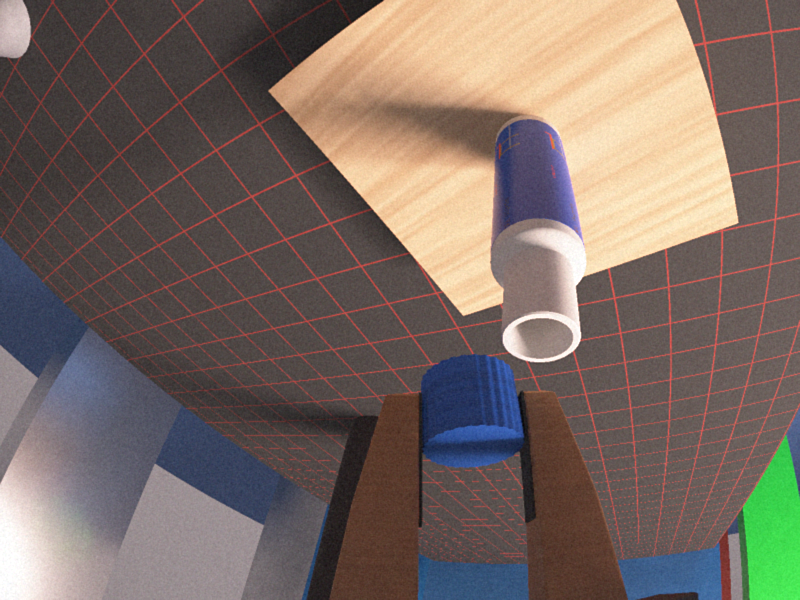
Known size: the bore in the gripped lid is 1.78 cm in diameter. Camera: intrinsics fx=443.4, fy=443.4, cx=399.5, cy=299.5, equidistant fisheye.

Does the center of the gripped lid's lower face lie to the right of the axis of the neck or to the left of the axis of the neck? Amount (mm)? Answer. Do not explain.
Left, 15.7 mm

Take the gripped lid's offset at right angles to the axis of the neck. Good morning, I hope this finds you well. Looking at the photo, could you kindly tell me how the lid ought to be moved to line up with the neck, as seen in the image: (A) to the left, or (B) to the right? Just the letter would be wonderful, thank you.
B

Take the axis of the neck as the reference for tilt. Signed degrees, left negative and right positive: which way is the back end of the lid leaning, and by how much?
+10.4°

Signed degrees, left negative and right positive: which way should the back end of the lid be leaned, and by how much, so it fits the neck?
-10.4°

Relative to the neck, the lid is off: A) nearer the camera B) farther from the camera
B
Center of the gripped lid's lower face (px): [467, 381]
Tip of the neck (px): [540, 339]
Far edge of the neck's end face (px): [537, 362]
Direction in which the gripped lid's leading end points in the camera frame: [0.01, -0.72, 0.69]
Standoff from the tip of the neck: 2.1 mm
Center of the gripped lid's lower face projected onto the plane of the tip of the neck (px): [468, 374]
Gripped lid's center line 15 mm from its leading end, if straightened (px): [460, 440]
